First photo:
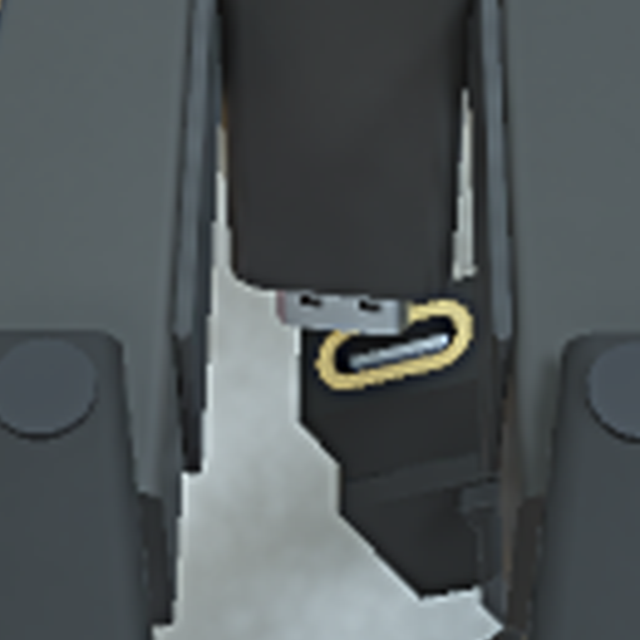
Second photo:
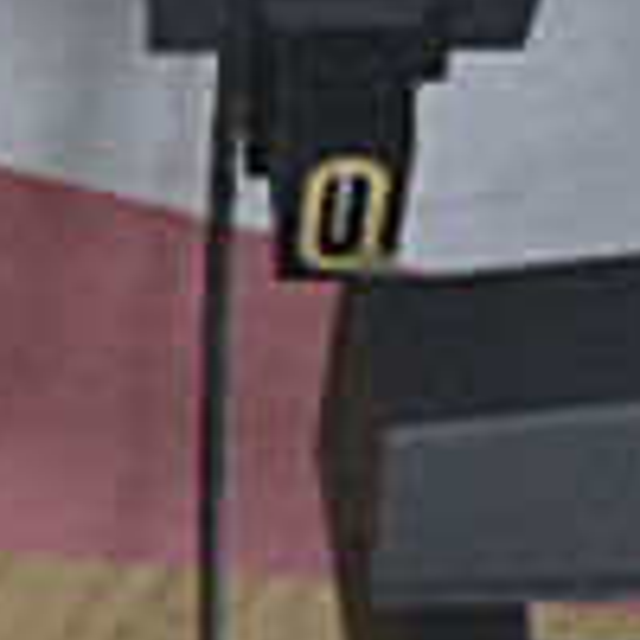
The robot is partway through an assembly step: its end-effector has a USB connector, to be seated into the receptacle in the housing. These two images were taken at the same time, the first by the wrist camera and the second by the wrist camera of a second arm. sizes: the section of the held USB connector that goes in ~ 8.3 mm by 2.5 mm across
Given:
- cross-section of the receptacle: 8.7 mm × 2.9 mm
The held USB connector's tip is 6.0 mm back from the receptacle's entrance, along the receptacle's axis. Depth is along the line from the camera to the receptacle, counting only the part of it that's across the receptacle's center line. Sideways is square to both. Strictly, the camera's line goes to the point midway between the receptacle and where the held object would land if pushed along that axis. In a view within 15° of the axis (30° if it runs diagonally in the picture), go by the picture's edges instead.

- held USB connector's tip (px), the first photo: (342, 315)
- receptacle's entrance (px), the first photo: (394, 345)
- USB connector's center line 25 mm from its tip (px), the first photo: (345, 68)
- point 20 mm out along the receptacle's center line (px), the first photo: (253, 176)
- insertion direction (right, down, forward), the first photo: [0.41, 0.63, 0.66]
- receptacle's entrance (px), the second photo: (342, 216)
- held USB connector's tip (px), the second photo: (365, 308)
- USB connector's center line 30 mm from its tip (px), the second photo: (429, 619)
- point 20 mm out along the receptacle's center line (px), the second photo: (363, 507)
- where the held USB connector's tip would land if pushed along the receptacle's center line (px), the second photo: (359, 223)
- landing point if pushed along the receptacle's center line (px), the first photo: (383, 363)

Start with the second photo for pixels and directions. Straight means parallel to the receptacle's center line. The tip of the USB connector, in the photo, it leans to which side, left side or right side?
left

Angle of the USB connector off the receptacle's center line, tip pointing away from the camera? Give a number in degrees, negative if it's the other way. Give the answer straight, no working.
25

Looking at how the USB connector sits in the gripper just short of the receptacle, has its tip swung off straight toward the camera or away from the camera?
Its tip has swung 25° away from the camera.

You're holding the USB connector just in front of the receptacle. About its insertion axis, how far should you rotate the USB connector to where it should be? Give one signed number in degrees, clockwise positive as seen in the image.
-5°

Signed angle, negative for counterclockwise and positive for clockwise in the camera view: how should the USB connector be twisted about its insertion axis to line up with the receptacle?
-5°

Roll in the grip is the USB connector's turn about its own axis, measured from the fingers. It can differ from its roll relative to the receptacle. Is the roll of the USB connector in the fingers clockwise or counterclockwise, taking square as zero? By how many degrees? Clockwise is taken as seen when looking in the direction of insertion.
clockwise, 5°

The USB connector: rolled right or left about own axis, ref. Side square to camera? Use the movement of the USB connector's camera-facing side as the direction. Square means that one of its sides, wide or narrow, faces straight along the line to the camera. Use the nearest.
right

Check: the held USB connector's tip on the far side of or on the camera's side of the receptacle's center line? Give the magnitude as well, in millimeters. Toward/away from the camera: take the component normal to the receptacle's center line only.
far side, 1 mm

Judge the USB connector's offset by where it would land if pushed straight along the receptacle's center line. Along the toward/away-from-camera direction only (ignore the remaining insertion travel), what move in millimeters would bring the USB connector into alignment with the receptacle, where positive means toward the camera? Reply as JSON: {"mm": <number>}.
{"mm": 1}
